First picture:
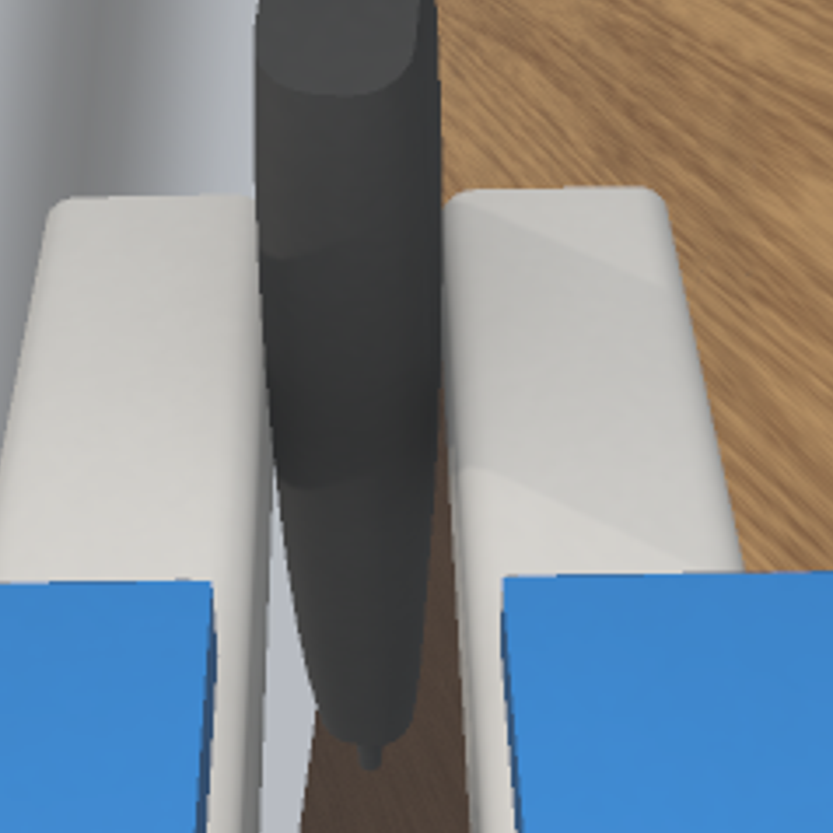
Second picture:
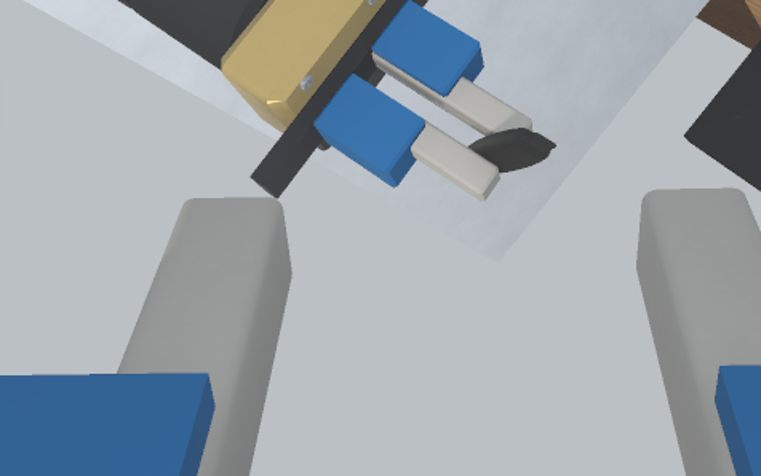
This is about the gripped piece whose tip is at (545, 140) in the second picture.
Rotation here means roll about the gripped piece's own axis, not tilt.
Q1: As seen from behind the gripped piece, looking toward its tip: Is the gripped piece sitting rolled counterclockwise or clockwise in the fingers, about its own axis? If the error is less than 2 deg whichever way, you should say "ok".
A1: Clockwise
